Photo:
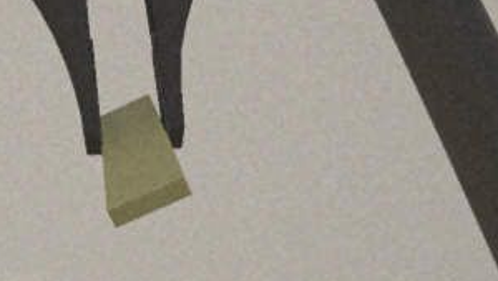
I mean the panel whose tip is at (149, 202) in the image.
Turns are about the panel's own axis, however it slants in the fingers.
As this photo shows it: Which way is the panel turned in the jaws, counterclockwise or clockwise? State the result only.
counterclockwise
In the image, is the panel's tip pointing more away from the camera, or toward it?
toward
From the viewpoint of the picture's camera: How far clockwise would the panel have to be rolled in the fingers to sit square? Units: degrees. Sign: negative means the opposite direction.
20.9
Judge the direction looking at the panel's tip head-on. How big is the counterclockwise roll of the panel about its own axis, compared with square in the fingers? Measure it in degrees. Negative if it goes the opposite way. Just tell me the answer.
20.9
